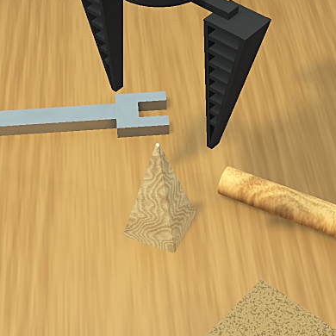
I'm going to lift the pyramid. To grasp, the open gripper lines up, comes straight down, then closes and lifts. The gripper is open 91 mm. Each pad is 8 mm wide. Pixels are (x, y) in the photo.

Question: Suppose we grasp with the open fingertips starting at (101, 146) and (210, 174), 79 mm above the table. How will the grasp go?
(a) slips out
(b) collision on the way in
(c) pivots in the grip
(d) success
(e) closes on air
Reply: d
